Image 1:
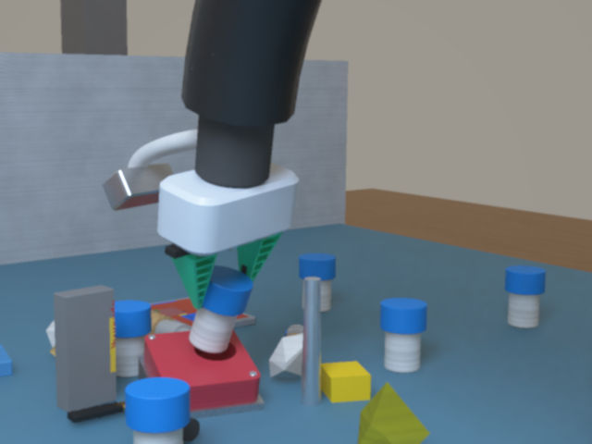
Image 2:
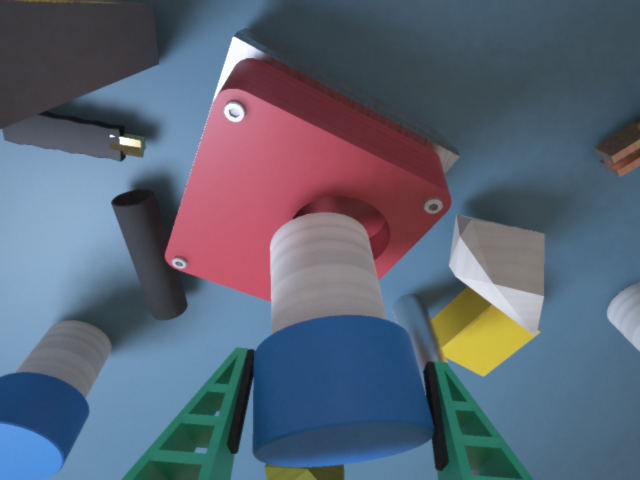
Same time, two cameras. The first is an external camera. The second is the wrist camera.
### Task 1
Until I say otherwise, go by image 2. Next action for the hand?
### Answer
Tilt the gripped cylinder's tail end 10° left and 6° to the near side, pivoting on its tip. Shift the gripped cylinder 5.9 mm right and 2.5 mm to the far side. Then guide it straight in.
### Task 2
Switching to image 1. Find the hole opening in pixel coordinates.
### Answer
(215, 349)
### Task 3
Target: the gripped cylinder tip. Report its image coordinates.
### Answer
(207, 343)
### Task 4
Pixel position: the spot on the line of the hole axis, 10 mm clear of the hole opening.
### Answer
(216, 337)
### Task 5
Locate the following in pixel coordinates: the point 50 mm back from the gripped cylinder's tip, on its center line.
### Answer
(226, 284)
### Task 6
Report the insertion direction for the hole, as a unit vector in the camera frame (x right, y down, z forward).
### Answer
[-0.11, 0.91, 0.39]
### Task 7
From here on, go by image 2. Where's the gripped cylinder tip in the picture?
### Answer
(319, 242)
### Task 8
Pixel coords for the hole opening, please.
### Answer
(339, 236)
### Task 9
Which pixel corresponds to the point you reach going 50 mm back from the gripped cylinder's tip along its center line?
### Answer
(341, 421)
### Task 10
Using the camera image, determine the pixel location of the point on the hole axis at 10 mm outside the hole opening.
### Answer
(338, 259)
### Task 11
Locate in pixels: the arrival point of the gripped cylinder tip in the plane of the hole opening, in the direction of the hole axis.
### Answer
(320, 229)
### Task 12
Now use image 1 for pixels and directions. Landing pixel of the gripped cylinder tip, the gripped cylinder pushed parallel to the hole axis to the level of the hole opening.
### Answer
(207, 350)
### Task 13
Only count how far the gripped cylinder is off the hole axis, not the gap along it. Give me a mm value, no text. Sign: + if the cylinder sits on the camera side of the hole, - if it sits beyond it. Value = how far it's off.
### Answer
2.2
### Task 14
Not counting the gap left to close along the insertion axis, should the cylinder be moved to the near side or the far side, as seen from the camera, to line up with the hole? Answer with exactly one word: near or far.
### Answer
far
